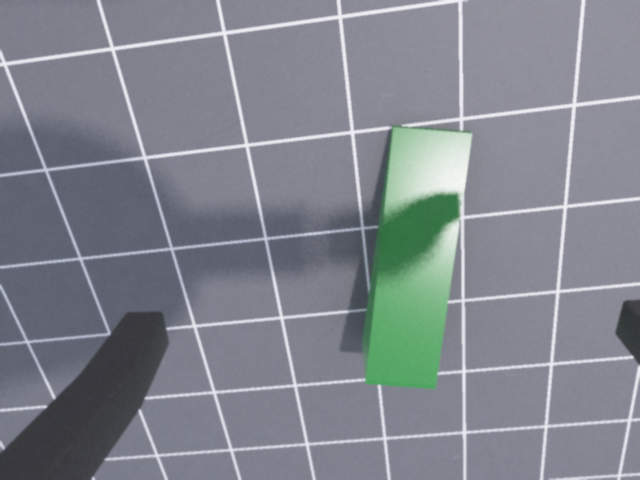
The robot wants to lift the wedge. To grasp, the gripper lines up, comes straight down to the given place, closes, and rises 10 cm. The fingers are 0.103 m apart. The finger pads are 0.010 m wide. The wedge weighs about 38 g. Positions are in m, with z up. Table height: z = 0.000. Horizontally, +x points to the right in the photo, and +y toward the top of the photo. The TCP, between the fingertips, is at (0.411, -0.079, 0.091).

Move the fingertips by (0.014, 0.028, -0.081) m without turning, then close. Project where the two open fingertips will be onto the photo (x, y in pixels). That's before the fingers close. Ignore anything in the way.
(261, 118) and (565, 106)

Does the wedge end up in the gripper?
No
